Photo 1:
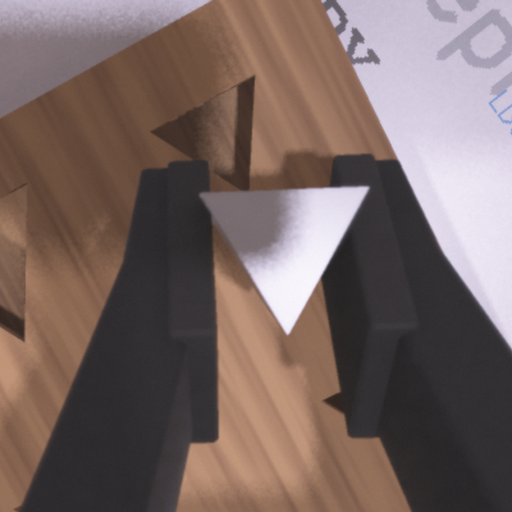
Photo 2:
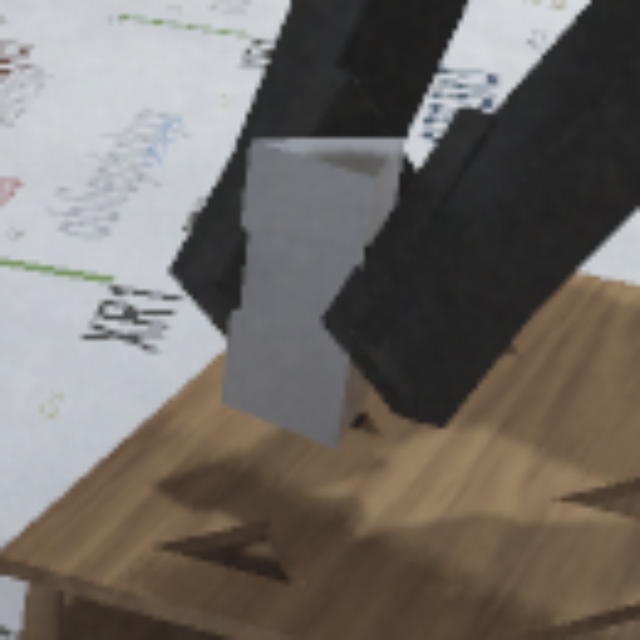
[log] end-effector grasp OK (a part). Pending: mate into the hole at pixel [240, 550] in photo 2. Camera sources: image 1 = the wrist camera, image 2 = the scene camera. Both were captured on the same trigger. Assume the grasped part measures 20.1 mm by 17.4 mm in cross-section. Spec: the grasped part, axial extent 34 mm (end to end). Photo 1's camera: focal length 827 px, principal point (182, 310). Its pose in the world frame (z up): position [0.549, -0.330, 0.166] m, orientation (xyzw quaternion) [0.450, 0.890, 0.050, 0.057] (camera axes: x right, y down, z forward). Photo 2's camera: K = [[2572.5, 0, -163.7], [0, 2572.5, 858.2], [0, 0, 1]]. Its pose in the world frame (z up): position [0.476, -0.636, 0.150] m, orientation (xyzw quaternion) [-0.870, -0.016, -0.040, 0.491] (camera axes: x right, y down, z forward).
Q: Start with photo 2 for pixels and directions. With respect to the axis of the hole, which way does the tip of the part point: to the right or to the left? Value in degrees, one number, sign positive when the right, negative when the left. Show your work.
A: Tip at (307, 416)
30 mm back along its center line: (338, 187)
If it were straight, that would be at (350, 188)
The difference has a component of 12.5 px to the left
At about 8.17 px/mm, that's 12.5 / 8.17 = 1.5 mm
Its top leans asin(1.5 / 30) = 3° that way, so its tip points to the right
=> 3
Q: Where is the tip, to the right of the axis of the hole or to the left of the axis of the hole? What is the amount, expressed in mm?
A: Right, 5.2 mm
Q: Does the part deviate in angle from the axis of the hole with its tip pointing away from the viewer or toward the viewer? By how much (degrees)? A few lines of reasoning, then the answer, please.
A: If it were straight, the part would be seen about 70° from end-on
It's seen about 70° from end-on
Its top leans 70 - 70 = 0°
=> 0°
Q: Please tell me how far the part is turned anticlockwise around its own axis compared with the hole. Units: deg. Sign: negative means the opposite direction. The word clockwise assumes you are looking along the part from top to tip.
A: -25
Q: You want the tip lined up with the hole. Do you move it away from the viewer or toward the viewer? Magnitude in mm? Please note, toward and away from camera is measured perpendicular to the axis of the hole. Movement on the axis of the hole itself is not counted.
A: Toward, 17.6 mm
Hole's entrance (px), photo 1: (217, 134)
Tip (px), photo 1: (262, 234)
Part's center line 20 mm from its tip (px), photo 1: (274, 236)
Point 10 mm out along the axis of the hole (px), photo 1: (216, 129)
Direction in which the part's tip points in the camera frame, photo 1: [0.02, -0.11, 0.99]
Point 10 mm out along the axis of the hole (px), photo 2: (254, 477)
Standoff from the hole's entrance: 12.5 mm
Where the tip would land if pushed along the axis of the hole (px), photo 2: (290, 505)
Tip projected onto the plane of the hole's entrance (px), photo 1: (260, 230)
